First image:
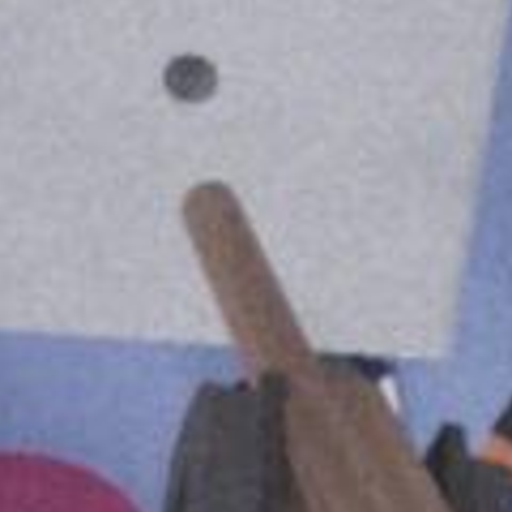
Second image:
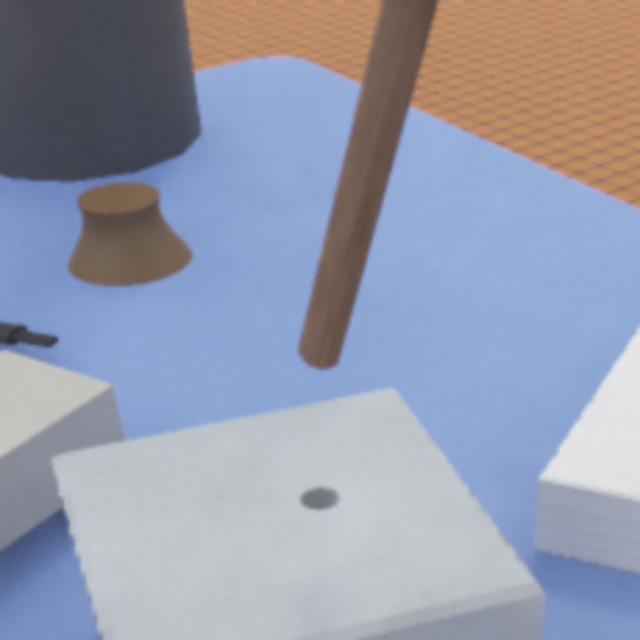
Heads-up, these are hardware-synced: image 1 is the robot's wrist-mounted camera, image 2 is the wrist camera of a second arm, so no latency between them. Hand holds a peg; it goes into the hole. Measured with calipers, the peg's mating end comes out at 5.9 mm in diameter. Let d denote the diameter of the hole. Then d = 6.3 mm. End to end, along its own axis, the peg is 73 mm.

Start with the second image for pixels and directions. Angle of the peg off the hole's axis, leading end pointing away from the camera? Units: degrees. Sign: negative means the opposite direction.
7
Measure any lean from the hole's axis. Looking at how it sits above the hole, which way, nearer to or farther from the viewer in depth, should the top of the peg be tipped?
Away from the viewer
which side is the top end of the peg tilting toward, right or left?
right
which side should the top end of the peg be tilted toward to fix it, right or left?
left
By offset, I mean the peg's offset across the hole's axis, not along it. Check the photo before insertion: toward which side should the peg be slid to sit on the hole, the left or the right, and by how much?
The left, 1 mm
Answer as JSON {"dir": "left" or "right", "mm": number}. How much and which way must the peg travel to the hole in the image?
{"dir": "left", "mm": 1}
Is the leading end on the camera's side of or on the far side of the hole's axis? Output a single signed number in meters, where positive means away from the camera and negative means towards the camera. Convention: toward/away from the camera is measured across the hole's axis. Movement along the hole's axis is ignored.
-0.003
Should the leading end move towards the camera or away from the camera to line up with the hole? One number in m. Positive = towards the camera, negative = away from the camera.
-0.003
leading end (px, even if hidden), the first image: [208, 206]
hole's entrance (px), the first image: [190, 78]
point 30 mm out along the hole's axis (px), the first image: [175, 251]
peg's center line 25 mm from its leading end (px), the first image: [256, 312]
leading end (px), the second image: [316, 360]
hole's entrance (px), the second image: [319, 498]
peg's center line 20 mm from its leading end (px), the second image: [353, 217]
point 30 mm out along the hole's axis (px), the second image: [303, 301]
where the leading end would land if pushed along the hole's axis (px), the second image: [328, 507]
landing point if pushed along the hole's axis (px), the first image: [217, 76]
